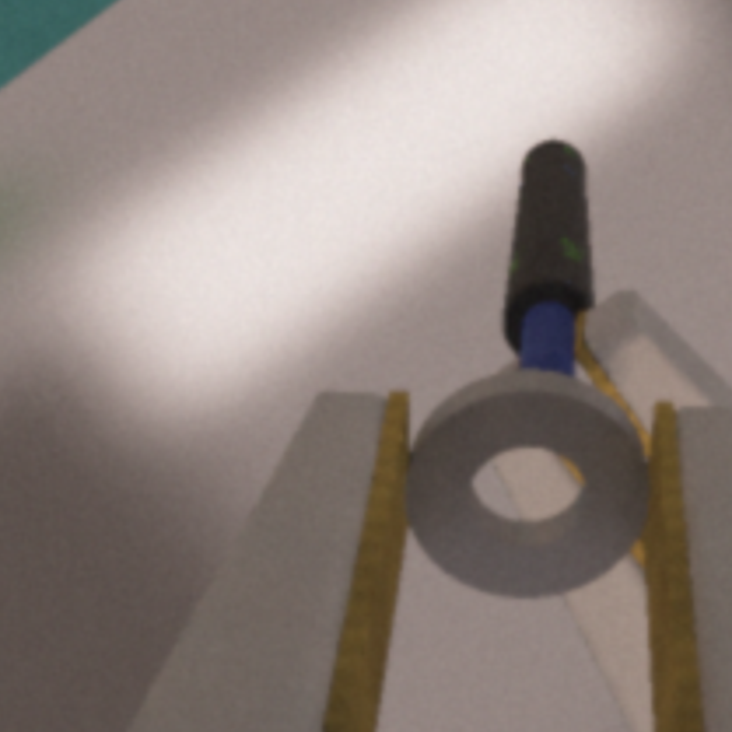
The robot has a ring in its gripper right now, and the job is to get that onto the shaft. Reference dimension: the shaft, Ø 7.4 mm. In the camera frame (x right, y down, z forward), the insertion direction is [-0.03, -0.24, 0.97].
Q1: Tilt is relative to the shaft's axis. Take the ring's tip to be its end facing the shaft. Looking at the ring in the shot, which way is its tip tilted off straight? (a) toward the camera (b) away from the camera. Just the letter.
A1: a
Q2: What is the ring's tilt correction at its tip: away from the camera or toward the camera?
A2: The tip needs 7° away from the camera.
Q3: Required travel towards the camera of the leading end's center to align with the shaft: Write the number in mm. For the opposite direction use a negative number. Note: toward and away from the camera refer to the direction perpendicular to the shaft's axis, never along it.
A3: -2
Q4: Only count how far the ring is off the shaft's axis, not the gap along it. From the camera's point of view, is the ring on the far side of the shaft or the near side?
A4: The near side
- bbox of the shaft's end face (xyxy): [525, 359, 570, 401]
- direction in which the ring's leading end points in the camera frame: [-0.05, -0.36, 0.93]
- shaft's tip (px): (547, 380)
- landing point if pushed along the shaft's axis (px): (534, 362)
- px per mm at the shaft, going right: 7.9
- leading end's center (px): (528, 473)
